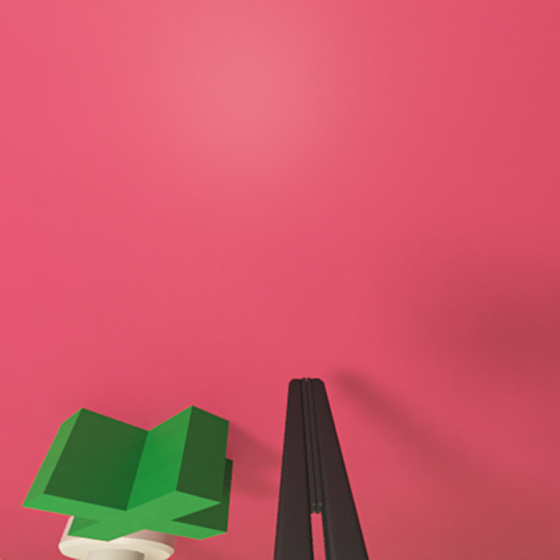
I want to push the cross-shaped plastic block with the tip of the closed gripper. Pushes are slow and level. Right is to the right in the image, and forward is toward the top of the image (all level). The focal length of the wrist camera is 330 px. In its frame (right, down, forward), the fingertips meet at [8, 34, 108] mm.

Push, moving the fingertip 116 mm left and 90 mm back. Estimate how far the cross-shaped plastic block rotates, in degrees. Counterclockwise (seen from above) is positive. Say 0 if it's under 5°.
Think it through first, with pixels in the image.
The push goes from [305, 383] to [64, 483].
In the image, it goes mostly left.
The center of mass is at [146, 479].
The push's line passes above the center of mass.
Pushing left, above the center of mass, turns it counterclockwise.
Answer: 47
